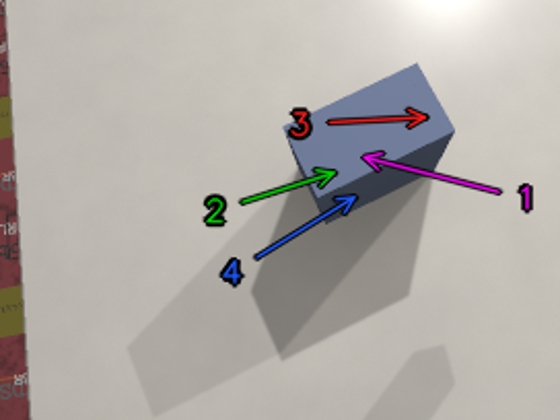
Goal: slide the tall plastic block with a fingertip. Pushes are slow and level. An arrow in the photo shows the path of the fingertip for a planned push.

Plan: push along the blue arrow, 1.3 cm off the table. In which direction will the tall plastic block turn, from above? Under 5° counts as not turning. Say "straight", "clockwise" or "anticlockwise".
anticlockwise
